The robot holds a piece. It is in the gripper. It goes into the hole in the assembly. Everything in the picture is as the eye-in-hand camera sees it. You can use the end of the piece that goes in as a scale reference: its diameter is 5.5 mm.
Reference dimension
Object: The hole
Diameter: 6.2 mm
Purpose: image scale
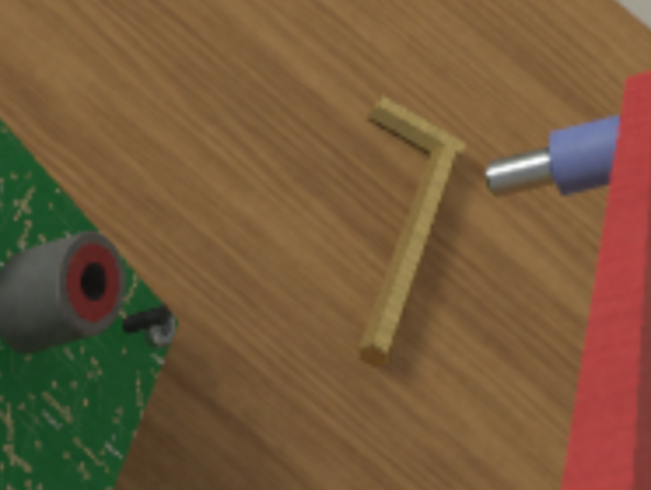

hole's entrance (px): (93, 281)
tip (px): (489, 180)
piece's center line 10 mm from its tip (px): (552, 165)
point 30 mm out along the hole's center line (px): (255, 233)
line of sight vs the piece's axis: 73 degrees
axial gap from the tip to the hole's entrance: 71.6 mm
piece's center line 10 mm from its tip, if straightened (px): (550, 162)
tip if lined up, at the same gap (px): (493, 163)
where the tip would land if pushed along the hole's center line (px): (82, 300)
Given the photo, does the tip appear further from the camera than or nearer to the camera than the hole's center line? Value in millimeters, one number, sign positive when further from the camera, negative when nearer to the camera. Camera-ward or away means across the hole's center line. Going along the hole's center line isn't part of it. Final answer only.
-3.0
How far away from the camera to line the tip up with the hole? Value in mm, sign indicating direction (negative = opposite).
3.0
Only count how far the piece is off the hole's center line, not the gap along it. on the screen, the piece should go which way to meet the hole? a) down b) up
b
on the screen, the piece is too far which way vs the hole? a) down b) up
a
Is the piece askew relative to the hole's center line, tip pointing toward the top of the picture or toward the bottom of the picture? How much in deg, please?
2 degrees up
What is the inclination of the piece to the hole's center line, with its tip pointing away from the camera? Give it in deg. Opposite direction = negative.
-5
